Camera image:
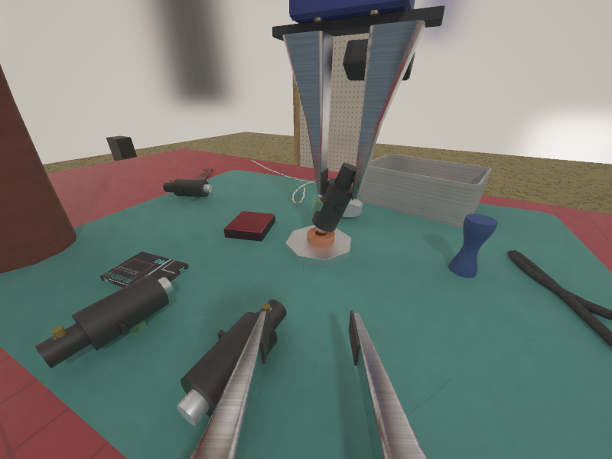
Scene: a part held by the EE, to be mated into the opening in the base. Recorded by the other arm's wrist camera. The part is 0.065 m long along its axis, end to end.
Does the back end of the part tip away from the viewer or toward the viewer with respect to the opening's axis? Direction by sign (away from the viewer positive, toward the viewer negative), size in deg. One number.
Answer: -5
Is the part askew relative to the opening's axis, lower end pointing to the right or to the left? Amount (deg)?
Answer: Left, 19 deg
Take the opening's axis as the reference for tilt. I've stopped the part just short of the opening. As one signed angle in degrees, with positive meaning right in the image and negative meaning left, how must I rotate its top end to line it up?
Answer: -19°
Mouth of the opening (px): (321, 232)
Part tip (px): (321, 229)
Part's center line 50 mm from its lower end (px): (342, 183)
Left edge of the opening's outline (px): (314, 232)
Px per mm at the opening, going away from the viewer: 0.5
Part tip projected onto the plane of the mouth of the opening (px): (321, 232)
